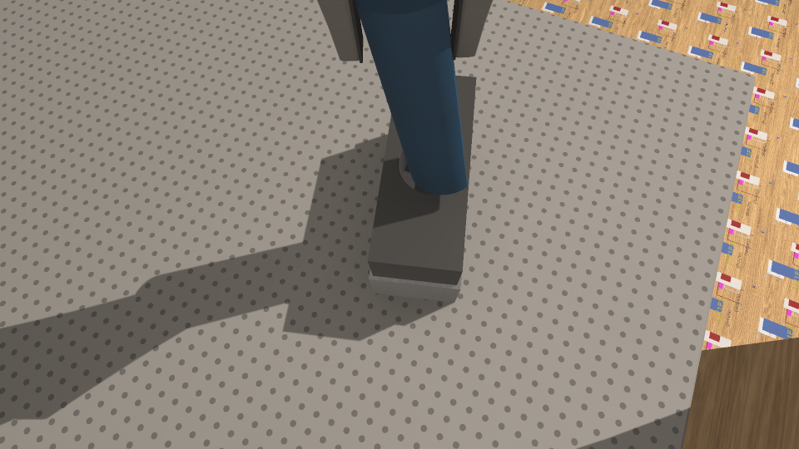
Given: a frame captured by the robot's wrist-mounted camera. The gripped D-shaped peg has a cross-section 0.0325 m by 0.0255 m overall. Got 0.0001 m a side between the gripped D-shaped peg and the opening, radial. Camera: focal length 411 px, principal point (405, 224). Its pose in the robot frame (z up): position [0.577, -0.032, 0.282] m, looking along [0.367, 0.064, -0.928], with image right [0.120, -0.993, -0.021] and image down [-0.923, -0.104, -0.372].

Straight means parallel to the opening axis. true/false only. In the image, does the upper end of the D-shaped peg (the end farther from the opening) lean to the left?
true
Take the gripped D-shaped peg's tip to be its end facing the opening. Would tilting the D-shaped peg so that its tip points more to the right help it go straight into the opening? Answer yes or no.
no
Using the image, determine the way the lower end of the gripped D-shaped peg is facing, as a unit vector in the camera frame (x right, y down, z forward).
[0.19, 0.46, 0.87]
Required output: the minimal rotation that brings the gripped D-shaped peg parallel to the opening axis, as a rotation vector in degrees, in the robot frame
[11, -5, 0]
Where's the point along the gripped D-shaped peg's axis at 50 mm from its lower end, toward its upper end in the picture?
(429, 82)
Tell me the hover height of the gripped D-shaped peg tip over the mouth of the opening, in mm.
10 mm
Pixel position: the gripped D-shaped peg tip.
(444, 164)
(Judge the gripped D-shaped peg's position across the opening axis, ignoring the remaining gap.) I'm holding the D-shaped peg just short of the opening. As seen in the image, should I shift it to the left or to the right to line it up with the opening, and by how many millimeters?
To the left, 6 mm
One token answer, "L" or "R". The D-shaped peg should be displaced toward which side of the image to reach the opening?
L
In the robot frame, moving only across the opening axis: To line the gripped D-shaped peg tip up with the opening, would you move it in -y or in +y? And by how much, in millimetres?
+y, 6 mm
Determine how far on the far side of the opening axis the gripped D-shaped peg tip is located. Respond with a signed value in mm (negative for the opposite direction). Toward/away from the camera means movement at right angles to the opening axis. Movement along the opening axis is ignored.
-6
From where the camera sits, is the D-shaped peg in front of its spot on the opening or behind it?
in front
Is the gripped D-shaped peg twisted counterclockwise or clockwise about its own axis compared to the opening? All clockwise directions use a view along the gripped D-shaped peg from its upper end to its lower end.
counterclockwise
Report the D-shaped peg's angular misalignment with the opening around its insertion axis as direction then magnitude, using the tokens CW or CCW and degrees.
CCW 7.9
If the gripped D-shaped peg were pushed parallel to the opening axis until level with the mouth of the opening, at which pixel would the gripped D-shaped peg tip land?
(443, 175)
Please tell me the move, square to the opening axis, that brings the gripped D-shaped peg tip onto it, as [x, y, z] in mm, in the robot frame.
[6.0, 6.1, 0.0]
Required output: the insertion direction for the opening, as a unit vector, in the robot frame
[0.00, 0.00, -1.00]
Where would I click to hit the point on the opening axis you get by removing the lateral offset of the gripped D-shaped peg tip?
(432, 152)
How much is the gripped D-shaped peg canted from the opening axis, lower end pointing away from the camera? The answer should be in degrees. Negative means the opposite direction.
-4.6
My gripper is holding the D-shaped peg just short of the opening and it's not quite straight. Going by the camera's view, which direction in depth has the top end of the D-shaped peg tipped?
Away from the camera
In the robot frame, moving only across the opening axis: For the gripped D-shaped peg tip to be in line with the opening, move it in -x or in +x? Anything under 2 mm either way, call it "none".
+x
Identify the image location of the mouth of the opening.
(431, 163)
